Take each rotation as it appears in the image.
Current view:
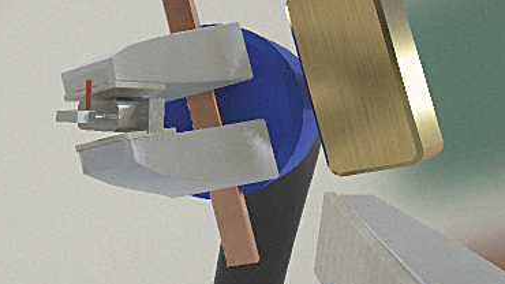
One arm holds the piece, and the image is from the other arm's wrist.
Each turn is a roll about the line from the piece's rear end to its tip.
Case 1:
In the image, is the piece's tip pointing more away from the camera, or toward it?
toward
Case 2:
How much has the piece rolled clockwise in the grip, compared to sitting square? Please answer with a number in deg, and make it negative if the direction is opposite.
+16.0
